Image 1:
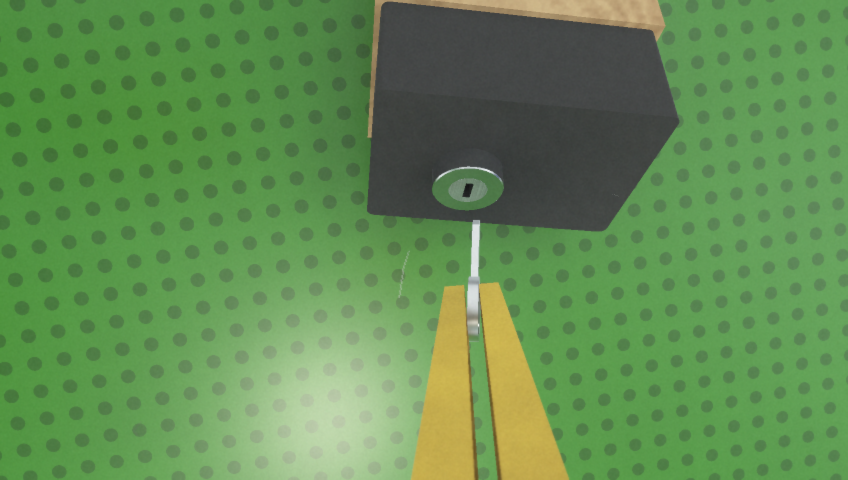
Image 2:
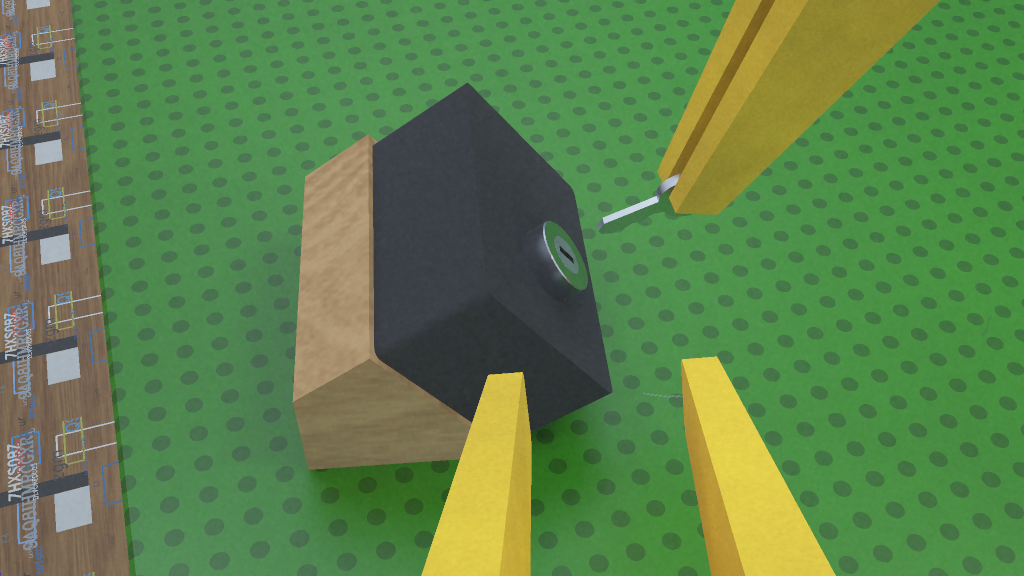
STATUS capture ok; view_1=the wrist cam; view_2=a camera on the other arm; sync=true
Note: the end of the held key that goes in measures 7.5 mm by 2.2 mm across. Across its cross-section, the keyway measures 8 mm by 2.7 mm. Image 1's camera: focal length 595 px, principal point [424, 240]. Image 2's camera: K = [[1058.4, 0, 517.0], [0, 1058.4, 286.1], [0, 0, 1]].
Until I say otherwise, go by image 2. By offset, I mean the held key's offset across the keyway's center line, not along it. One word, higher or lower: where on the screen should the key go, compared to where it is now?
lower
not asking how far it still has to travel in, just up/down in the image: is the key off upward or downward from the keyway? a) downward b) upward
b
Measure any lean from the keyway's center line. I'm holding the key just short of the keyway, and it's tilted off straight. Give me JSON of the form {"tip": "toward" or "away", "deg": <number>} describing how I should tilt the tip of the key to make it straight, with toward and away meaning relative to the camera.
{"tip": "away", "deg": 4.6}
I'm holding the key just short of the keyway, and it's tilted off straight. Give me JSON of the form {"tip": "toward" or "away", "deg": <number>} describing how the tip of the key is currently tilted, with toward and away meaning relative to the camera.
{"tip": "toward", "deg": 4.6}
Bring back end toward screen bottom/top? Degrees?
Toward screen top, 7.4°
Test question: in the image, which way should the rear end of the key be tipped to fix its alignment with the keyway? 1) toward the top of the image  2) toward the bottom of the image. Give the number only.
1
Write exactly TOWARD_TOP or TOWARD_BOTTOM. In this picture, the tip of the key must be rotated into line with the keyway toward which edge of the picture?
TOWARD_BOTTOM
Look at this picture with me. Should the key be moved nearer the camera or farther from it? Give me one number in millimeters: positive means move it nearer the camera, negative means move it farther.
+1.5 mm
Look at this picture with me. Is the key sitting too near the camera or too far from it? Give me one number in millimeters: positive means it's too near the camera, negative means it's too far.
-1.5 mm
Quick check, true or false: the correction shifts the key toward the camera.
True
